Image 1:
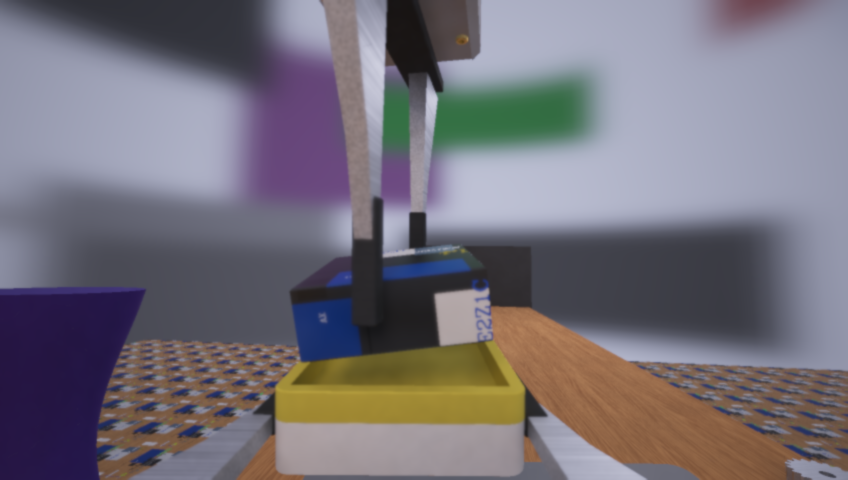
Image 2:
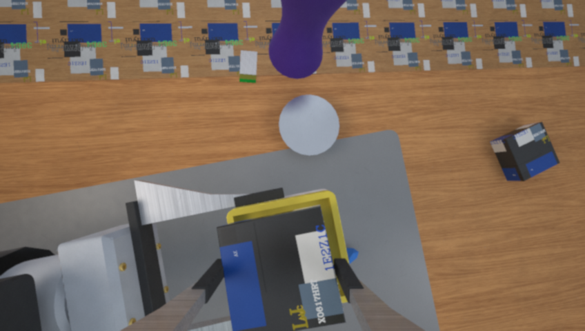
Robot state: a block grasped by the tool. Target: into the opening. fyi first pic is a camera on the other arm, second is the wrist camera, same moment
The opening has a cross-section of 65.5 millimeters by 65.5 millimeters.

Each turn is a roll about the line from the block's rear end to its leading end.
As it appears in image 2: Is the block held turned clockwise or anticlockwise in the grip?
anticlockwise
